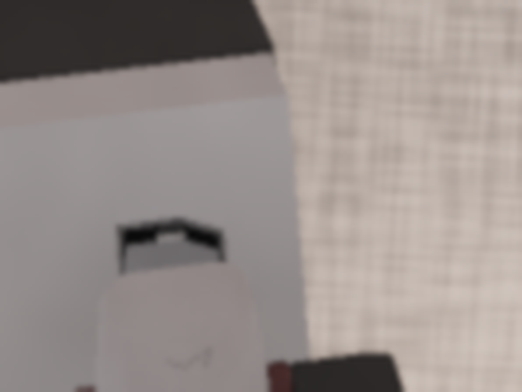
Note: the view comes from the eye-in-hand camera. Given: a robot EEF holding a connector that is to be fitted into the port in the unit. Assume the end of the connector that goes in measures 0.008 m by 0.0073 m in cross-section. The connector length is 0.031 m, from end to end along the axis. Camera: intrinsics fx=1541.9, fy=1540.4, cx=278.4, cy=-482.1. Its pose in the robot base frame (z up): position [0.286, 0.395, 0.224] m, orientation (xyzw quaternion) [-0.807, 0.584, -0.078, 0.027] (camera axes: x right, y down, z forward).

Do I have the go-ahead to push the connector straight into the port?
Yes. It's lined up and straight, so guide it straight in.
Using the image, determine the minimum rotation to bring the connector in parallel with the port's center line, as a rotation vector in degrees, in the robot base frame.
[0, 0, 0]
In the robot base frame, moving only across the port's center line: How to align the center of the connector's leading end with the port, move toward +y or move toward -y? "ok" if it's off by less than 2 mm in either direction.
ok
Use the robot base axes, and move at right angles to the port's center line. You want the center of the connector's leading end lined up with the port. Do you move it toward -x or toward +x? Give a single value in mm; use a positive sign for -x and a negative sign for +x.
0.0
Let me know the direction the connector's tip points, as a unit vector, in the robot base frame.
[0.00, 0.00, -1.00]
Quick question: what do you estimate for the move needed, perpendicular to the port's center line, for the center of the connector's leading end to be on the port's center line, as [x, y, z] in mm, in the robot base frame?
[0.0, 0.0, 0.0]
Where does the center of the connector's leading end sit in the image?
(175, 292)
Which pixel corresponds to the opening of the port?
(174, 278)
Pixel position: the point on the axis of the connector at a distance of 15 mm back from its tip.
(181, 369)
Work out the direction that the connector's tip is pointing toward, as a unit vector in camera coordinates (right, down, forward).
[-0.09, 0.13, 0.99]
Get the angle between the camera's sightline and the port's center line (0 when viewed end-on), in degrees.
19°
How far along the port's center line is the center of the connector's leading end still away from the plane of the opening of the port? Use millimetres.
3.1 mm
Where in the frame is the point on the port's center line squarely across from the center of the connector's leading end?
(175, 292)
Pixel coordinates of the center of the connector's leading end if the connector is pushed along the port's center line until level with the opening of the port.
(174, 278)
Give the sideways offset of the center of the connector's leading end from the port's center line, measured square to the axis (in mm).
0.0 mm
